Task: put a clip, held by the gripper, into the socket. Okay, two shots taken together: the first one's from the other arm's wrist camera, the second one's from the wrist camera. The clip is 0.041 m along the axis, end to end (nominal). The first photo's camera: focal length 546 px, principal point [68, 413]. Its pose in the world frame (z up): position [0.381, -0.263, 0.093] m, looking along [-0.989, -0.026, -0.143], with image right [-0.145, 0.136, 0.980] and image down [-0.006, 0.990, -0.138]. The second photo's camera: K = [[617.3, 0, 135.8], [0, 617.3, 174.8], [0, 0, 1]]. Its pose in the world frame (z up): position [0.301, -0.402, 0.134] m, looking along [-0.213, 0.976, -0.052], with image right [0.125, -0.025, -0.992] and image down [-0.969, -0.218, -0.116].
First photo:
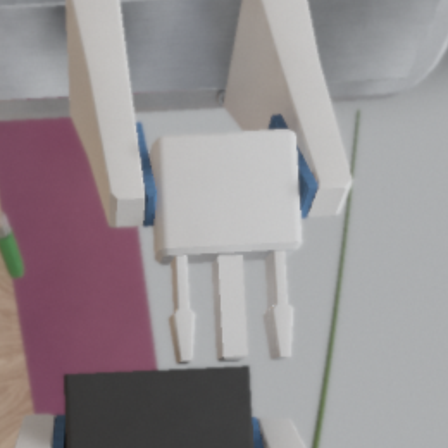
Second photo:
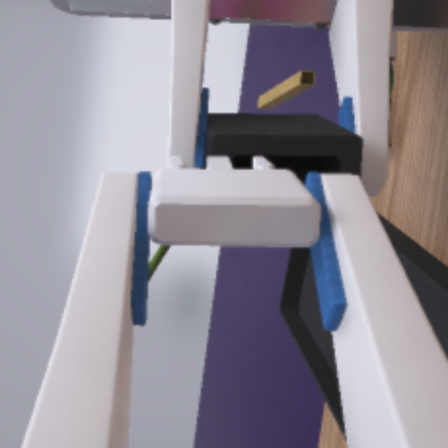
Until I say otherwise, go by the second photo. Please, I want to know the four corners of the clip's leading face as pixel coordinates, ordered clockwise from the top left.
[171, 155], [264, 156], [263, 179], [171, 178]
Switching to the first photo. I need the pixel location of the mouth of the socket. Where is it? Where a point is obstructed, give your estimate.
[151, 373]
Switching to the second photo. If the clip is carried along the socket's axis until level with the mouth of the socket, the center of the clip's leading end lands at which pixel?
[216, 166]
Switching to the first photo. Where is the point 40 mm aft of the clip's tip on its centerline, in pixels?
[220, 148]
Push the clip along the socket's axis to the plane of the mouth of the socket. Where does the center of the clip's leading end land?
[232, 369]
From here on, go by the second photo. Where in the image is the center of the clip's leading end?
[217, 167]
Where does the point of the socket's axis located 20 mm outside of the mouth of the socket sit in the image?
[303, 190]
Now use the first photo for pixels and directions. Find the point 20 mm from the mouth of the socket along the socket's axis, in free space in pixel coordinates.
[146, 267]
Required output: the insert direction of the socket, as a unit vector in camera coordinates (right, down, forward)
[0.05, 1.00, -0.01]
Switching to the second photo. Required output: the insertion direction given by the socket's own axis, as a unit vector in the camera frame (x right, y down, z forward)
[0.07, -0.21, 0.98]
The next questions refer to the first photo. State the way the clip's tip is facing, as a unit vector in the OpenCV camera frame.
[0.05, 1.00, -0.03]
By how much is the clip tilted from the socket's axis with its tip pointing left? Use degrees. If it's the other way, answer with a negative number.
0
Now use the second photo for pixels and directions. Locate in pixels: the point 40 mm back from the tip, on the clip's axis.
[233, 221]
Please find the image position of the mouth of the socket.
[285, 169]
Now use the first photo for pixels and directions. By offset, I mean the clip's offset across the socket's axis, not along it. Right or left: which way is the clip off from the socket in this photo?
It's off to the right.
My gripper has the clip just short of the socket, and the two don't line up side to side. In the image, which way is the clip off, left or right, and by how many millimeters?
Right, 15 mm
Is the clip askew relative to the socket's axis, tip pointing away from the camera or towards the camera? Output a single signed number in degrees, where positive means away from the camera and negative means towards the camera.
-1
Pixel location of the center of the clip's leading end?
[232, 360]
